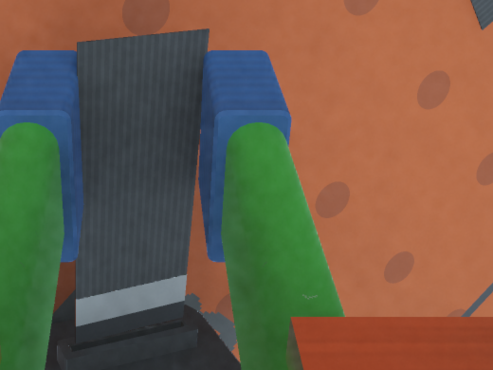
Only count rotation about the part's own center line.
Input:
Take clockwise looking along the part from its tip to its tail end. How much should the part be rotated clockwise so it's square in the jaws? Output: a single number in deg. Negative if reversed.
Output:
-22
